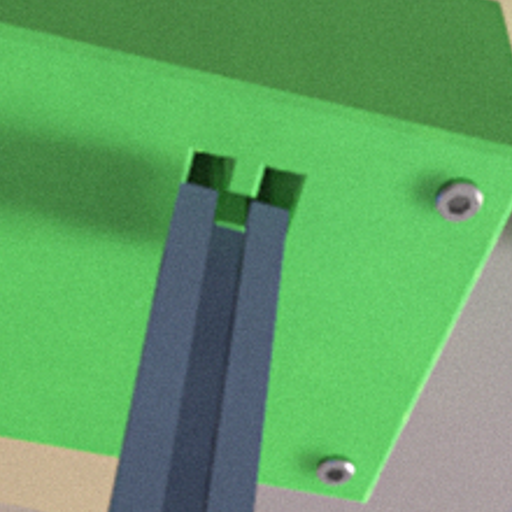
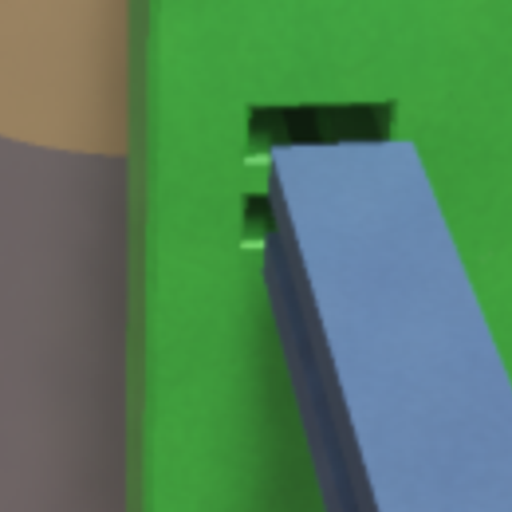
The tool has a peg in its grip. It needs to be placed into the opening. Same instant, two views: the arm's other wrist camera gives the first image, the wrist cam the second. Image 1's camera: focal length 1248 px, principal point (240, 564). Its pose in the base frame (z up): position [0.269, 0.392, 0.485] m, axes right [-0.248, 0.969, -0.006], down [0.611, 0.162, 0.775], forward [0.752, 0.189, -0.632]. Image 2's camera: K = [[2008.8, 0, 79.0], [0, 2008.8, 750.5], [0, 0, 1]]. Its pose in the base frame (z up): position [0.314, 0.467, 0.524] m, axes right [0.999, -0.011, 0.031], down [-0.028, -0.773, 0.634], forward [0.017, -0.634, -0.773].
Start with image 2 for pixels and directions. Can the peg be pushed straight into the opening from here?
No. Swing the peg's back end 5 degrees to the near side, pivoting on its tip. Move the peg 0.6 mm left and 1.2 mm to the near side. Then push it straight in.
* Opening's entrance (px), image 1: (234, 211)
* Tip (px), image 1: (221, 240)
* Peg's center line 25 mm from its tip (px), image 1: (188, 443)
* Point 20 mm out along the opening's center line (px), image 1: (232, 359)
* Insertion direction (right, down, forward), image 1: [0.01, -0.77, 0.63]
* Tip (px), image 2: (335, 209)
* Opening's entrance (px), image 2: (317, 176)
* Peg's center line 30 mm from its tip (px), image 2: (419, 463)
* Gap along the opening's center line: 3.5 mm
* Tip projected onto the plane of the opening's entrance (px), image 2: (329, 188)
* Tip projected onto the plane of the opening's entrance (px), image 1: (222, 217)
